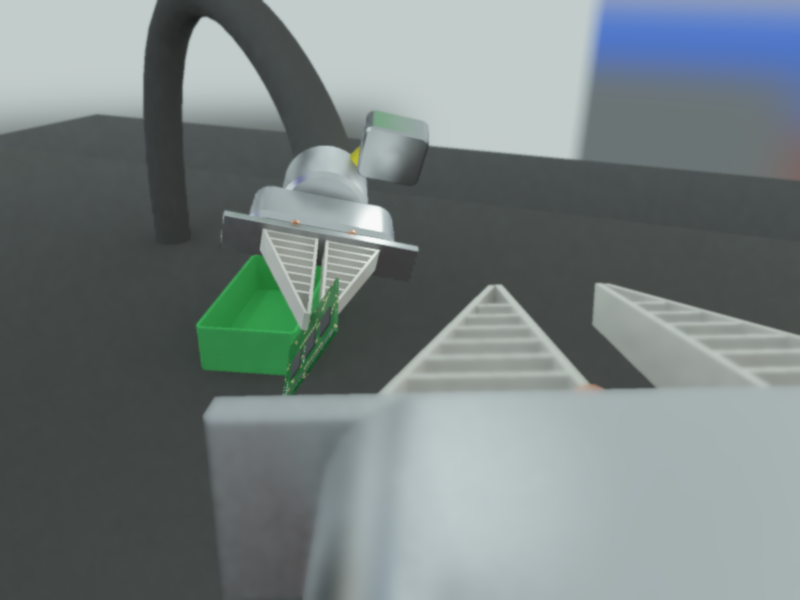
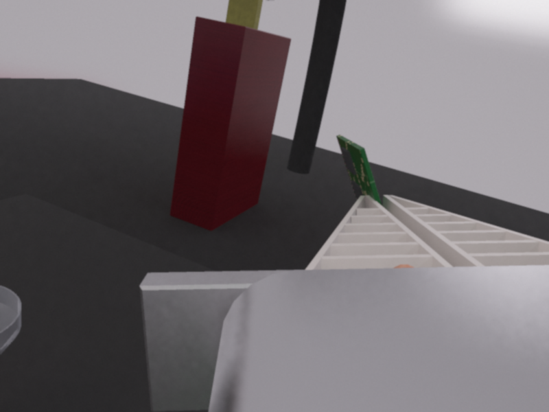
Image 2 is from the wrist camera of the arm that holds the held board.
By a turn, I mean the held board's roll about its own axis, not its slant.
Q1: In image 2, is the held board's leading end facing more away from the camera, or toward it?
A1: Away
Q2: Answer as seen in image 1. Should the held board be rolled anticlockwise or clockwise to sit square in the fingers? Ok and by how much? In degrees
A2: Anticlockwise, 19 degrees
